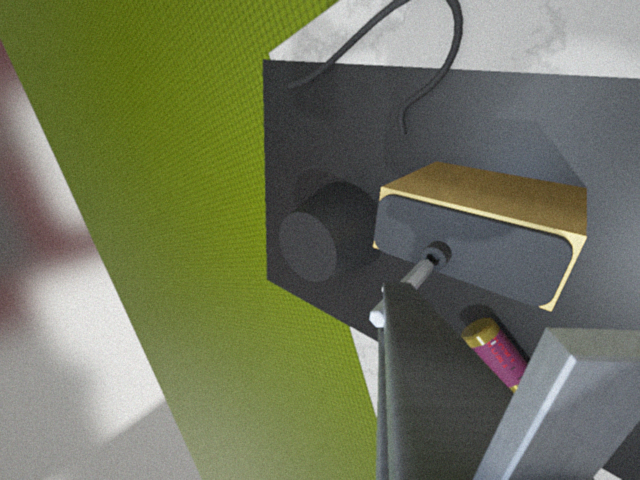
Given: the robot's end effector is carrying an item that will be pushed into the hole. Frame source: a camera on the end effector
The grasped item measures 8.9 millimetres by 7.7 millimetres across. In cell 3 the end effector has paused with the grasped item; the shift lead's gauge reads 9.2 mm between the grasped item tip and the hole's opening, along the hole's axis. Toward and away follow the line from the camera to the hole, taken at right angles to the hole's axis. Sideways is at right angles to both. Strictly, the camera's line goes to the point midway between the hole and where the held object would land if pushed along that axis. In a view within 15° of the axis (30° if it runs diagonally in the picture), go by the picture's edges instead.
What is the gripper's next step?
It's lined up and straight, so slide it straight in.
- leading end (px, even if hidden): (426, 265)
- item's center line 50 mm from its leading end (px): (388, 307)
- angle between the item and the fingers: 37 deg
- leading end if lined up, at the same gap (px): (427, 265)
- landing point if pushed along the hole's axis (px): (432, 259)
